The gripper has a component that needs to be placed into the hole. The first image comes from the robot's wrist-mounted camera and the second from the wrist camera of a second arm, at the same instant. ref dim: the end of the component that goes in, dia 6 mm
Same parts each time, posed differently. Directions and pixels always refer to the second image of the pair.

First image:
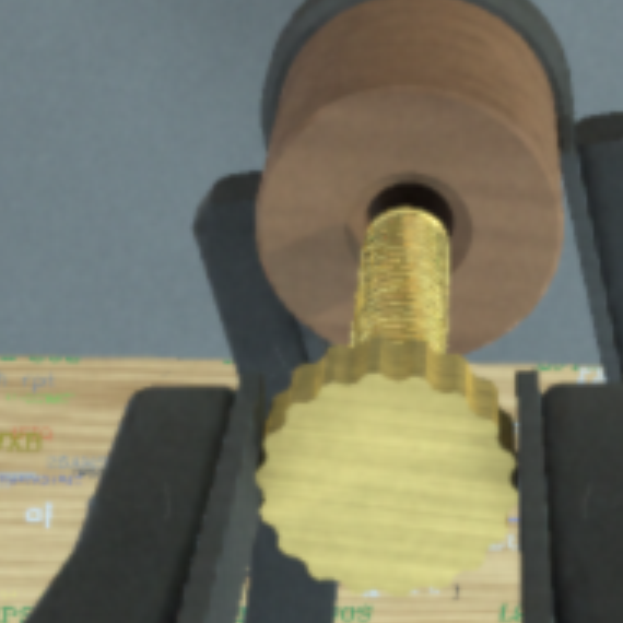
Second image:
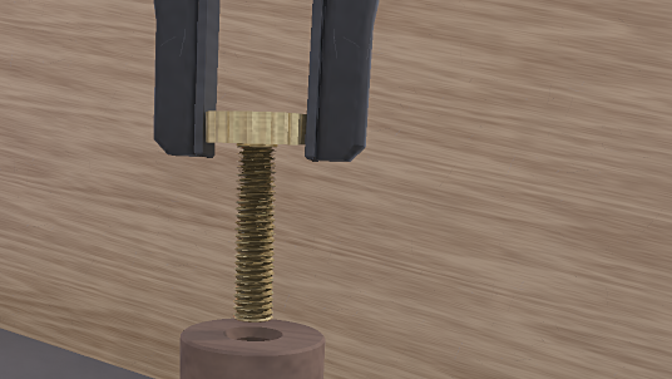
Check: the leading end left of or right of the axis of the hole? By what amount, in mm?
0 mm
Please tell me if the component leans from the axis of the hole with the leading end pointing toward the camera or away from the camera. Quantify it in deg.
0°
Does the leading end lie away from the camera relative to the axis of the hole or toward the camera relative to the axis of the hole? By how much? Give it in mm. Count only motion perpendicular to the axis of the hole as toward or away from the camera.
0 mm
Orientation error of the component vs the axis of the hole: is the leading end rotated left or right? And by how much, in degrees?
0°
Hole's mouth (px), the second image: (253, 333)

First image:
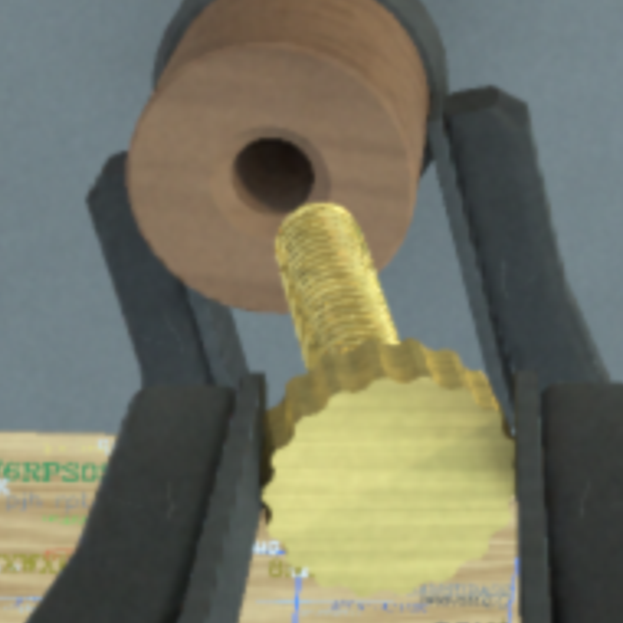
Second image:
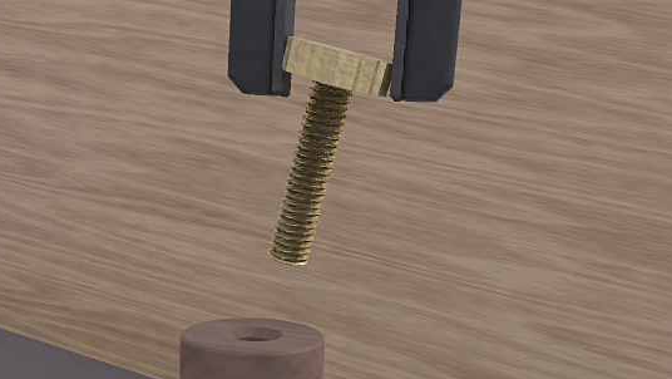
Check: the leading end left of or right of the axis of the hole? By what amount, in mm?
Right, 5 mm
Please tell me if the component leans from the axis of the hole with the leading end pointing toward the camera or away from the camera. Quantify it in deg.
Away, 9°
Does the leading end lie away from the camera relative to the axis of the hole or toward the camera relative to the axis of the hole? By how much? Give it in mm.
Toward, 1 mm
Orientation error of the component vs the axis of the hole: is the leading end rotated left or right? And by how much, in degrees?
Left, 12°
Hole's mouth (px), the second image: (253, 333)

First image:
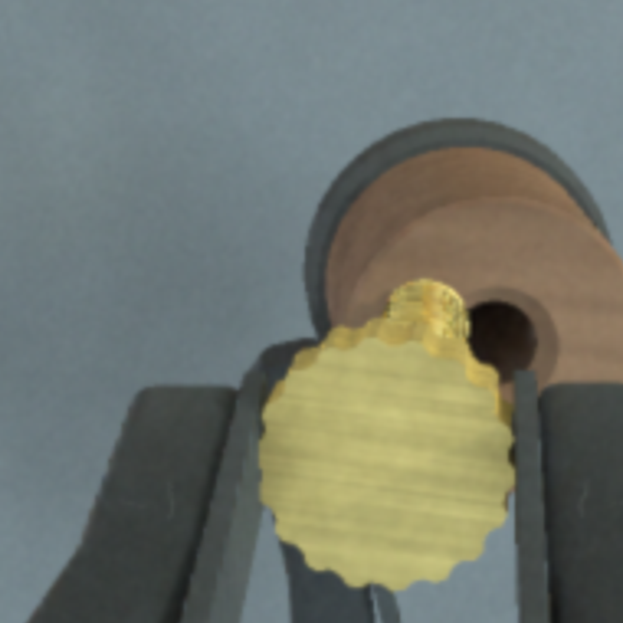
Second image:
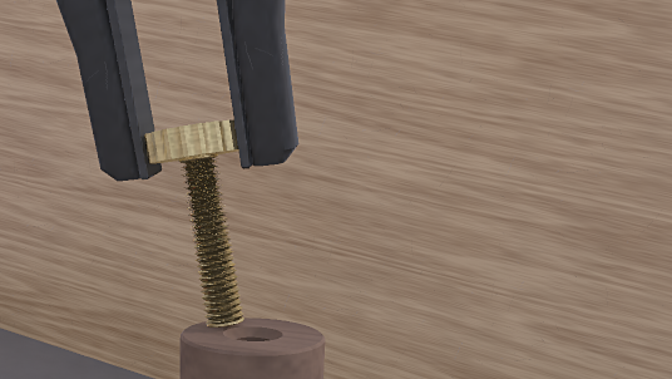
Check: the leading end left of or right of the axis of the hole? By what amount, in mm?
Left, 4 mm
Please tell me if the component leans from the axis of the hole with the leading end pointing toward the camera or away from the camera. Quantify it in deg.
Toward, 3°
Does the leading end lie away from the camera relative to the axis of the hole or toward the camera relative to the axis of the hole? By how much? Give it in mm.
Away, 4 mm
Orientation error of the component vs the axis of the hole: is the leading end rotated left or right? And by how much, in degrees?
Right, 10°
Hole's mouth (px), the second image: (253, 333)

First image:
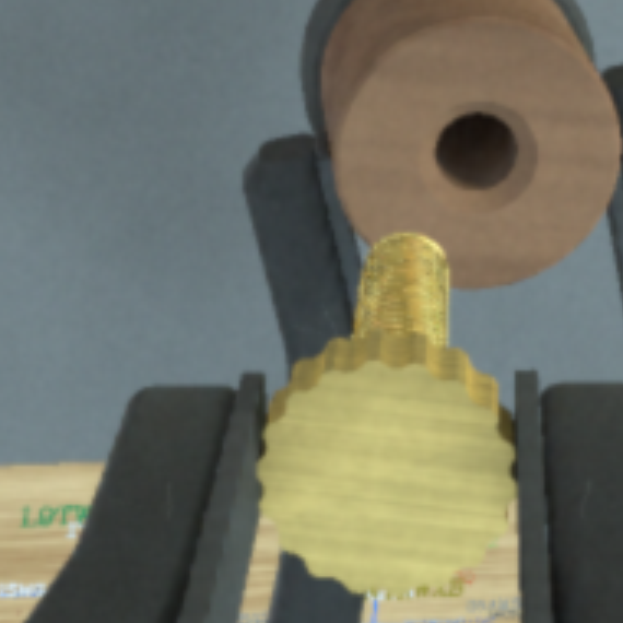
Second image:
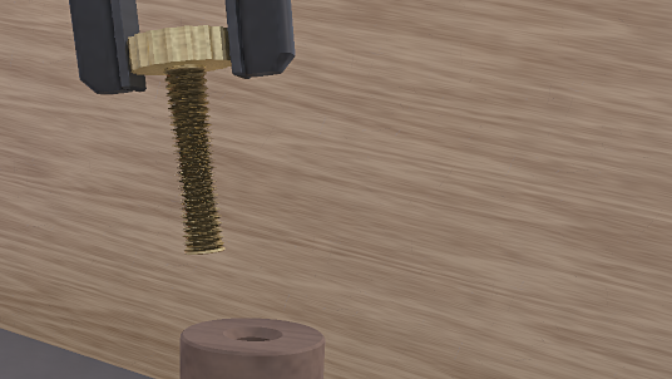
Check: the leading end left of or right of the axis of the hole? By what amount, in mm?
Left, 7 mm
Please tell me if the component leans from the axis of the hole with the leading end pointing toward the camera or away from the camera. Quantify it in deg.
Toward, 2°
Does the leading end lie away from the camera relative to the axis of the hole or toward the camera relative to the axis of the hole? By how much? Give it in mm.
Toward, 2 mm
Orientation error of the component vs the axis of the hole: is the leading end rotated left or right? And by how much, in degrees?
Right, 7°
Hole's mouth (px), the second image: (253, 333)
